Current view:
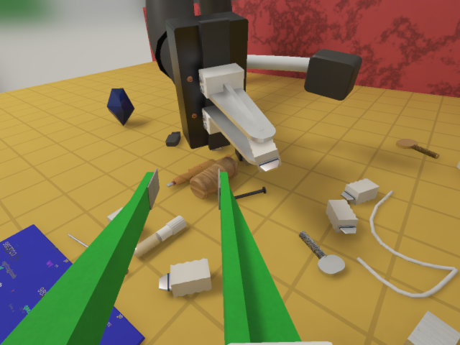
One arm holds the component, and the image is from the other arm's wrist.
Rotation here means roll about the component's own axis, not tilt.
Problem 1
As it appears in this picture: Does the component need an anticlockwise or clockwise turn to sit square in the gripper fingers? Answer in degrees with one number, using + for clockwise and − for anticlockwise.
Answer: +19
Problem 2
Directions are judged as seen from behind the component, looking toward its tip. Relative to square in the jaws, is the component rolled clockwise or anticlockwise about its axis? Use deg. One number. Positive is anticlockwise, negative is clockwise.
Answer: -19
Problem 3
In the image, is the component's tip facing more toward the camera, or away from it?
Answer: Toward
